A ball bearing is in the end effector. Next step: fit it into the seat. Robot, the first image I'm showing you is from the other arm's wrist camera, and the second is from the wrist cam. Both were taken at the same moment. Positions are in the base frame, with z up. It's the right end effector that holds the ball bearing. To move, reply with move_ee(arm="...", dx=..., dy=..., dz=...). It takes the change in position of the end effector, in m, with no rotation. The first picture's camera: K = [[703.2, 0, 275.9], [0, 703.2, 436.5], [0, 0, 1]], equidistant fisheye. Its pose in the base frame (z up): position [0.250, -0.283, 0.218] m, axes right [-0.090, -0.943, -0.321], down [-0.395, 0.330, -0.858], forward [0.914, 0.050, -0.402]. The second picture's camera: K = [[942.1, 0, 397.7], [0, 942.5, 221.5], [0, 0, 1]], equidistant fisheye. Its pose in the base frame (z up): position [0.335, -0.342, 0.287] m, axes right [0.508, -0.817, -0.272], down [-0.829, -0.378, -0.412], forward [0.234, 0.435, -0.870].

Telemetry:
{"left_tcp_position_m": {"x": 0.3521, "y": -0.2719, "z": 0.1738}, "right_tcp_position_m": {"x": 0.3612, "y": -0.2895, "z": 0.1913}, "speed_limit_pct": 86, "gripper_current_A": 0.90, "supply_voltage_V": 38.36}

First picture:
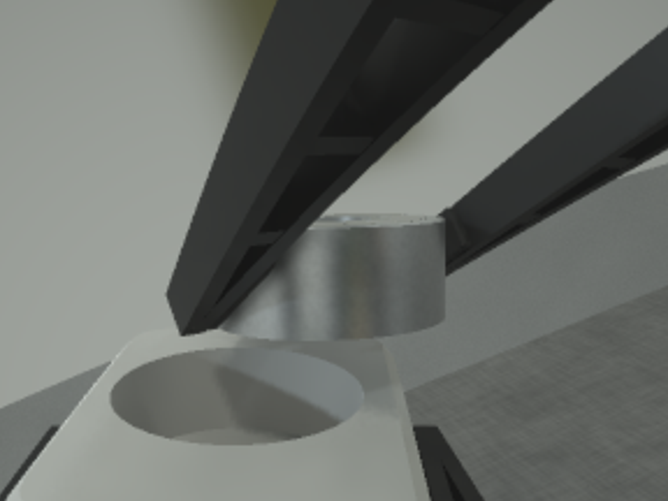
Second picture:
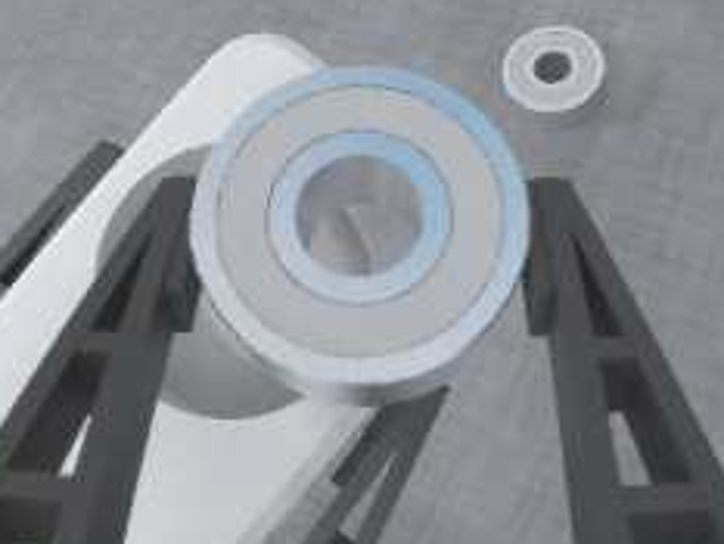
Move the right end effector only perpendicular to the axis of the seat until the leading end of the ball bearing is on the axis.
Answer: move_ee(arm="right", dx=-0.0100, dy=0.0143, dz=0.0045)
